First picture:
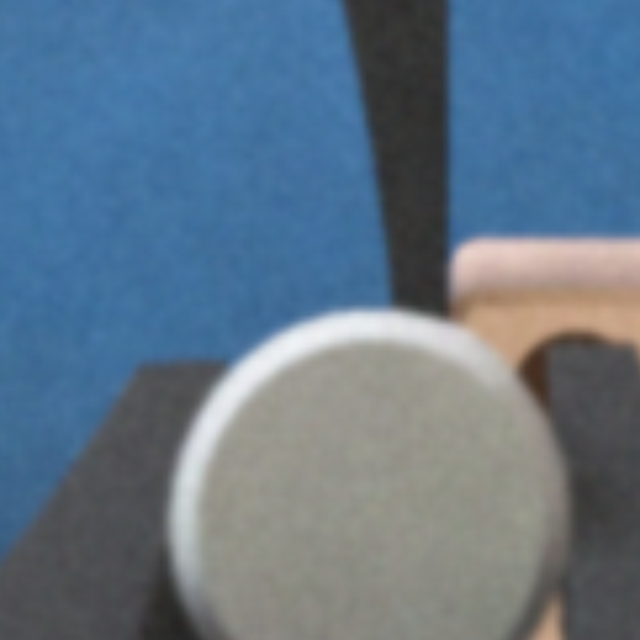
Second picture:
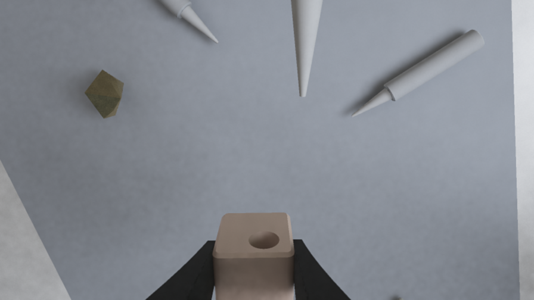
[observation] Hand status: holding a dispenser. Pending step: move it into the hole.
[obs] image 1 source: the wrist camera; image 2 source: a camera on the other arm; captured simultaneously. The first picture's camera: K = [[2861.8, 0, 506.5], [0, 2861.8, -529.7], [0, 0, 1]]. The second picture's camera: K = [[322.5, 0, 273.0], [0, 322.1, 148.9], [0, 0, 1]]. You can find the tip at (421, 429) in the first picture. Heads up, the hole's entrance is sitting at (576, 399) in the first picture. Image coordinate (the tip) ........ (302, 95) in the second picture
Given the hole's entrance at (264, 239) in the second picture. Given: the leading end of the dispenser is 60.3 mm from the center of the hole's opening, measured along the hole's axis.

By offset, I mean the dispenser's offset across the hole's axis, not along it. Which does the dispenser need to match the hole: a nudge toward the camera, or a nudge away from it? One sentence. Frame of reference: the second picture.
It needs a nudge away from the camera.
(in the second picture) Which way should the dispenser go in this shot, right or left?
It should go left.
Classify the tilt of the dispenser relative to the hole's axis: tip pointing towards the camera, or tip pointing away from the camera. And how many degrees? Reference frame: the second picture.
away, 9°
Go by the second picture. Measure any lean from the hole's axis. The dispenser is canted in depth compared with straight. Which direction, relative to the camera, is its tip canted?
Away from the camera
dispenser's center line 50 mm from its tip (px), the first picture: (404, 459)
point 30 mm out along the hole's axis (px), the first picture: (589, 463)
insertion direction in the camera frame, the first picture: [-0.01, 0.14, 0.99]
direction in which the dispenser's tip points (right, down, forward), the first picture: [-0.01, 0.29, 0.96]
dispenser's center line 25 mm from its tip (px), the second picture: (306, 14)
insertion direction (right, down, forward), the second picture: [0.00, 0.95, 0.31]
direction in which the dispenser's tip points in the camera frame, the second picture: [0.00, 0.89, 0.45]
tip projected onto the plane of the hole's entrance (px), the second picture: (298, 251)
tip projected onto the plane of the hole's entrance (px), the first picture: (434, 308)
